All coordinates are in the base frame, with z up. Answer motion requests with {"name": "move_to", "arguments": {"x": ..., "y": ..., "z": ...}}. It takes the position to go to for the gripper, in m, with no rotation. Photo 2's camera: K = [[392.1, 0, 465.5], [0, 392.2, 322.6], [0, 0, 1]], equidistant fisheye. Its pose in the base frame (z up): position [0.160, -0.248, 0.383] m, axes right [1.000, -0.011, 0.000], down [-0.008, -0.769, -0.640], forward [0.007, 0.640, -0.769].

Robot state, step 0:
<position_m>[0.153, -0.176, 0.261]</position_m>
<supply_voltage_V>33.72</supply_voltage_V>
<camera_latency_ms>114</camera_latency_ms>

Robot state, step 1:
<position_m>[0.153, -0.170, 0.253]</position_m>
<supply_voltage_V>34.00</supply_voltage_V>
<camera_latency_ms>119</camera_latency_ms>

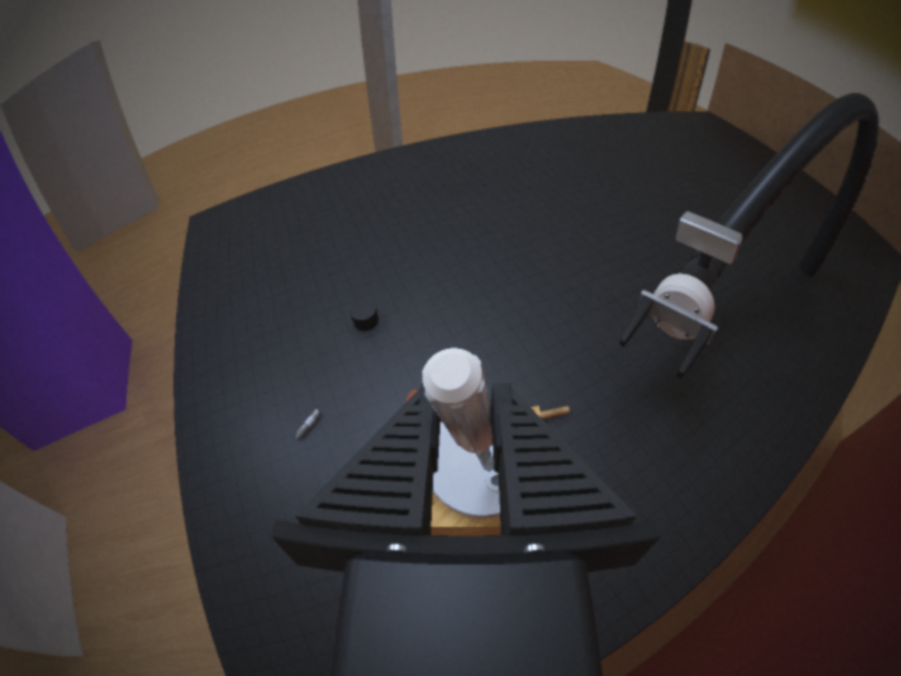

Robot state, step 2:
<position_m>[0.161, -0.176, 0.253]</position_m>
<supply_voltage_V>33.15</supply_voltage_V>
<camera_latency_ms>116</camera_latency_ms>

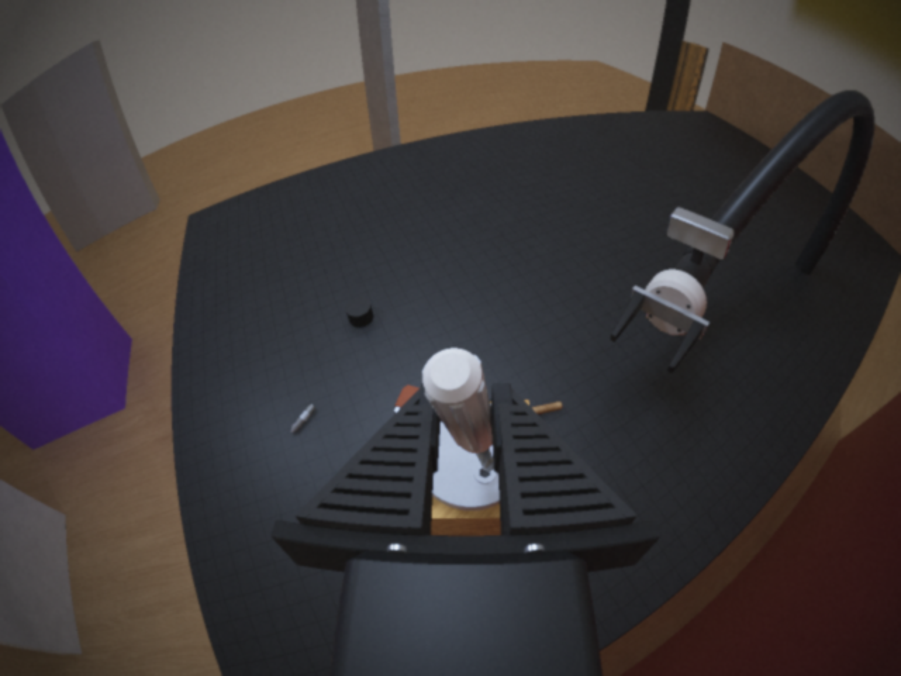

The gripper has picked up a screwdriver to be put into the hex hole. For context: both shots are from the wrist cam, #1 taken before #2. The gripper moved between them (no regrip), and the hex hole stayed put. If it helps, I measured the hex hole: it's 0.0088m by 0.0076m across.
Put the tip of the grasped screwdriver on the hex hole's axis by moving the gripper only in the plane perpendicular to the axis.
{"name": "move_to", "arguments": {"x": 0.159, "y": -0.174, "z": 0.253}}
